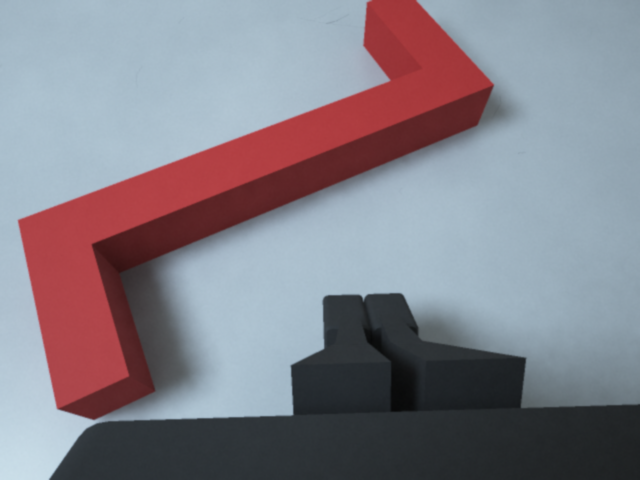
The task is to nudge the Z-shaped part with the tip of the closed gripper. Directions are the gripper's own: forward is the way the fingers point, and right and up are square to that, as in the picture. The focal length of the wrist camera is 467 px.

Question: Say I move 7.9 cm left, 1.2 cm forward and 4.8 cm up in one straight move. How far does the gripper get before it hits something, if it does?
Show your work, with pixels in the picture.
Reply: Path of the gripper's tip: [363, 330] to [20, 131]
Height above the table: 1.3 cm to 3.9 cm
Nothing is in the way.
Answer: All the way

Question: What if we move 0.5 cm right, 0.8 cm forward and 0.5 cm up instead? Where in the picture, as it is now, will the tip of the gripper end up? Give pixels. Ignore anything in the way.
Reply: [378, 296]

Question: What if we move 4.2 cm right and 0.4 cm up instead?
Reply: [539, 311]

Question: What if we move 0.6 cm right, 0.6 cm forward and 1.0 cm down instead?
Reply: [385, 352]
